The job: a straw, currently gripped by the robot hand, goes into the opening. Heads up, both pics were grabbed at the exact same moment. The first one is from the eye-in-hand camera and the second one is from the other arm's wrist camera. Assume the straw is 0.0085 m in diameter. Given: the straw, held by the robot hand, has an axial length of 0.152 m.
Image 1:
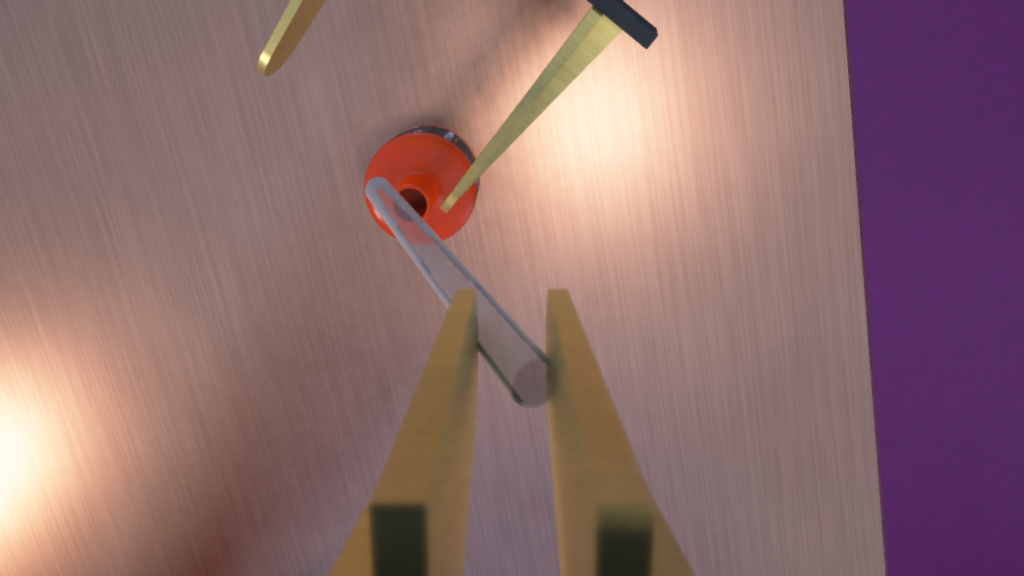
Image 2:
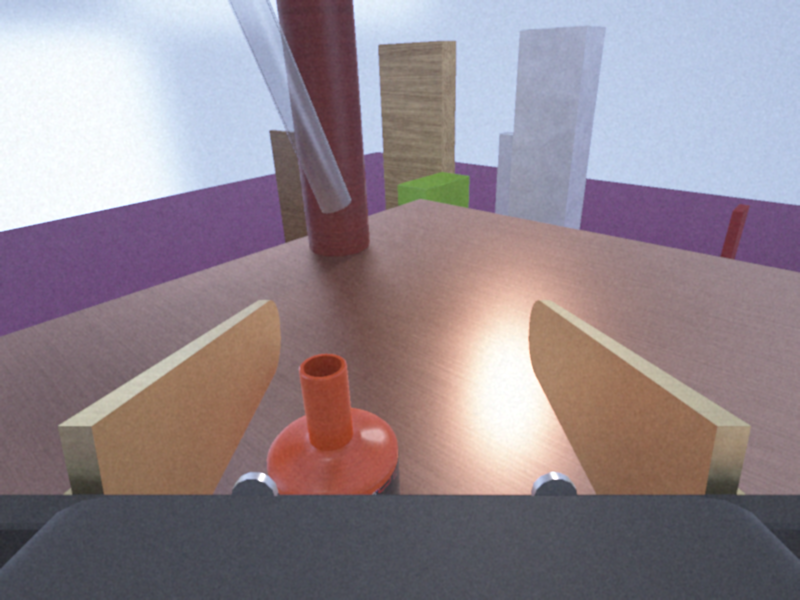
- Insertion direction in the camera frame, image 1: [0.00, -0.27, 0.96]
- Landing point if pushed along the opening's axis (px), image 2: [353, 383]
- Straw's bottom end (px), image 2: [336, 205]
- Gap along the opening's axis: 59 mm
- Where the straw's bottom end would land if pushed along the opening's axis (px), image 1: [401, 166]
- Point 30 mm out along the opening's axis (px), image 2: [312, 287]
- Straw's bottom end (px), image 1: [378, 190]
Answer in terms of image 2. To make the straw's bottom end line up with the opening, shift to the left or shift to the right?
Left
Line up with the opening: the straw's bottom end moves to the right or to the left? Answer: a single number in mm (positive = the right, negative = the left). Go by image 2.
-9
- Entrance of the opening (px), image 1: [410, 205]
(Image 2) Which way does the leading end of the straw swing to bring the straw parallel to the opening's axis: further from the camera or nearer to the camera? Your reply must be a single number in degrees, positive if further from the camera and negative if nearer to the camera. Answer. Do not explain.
-6
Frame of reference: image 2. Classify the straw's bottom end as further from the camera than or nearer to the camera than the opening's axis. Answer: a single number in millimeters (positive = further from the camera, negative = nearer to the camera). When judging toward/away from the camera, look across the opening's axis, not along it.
-12
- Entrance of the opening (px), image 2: [322, 365]
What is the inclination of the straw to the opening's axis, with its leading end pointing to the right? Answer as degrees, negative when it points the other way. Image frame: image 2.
17
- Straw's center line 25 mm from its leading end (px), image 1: [392, 207]
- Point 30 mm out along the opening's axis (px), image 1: [400, 219]
